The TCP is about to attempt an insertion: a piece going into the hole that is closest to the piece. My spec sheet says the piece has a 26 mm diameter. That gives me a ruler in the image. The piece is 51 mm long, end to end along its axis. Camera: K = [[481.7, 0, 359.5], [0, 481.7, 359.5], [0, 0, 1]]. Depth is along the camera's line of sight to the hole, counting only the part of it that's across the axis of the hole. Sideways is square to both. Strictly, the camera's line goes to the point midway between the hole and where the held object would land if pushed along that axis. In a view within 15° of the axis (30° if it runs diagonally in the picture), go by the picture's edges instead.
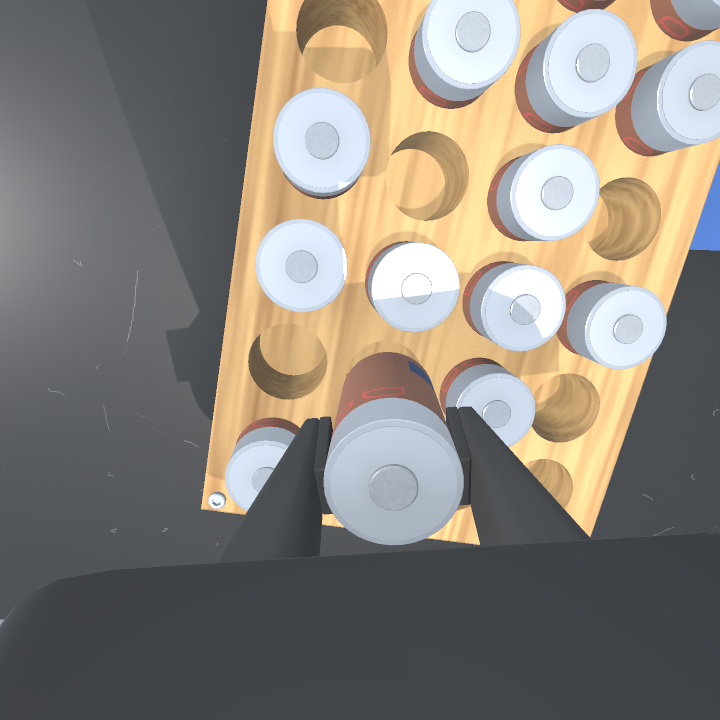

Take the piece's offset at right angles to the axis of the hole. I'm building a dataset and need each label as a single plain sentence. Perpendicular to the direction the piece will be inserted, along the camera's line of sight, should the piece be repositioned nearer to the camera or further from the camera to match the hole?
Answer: It should be repositioned further from the camera.
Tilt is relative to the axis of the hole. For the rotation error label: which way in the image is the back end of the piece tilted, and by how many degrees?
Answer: Left, 6°
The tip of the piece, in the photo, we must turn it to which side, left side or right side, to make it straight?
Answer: left
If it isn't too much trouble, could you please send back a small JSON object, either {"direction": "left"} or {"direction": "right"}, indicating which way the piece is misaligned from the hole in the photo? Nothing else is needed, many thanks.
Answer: {"direction": "left"}
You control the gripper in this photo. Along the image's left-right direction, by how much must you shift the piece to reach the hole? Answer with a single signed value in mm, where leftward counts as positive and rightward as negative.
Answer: -1 mm
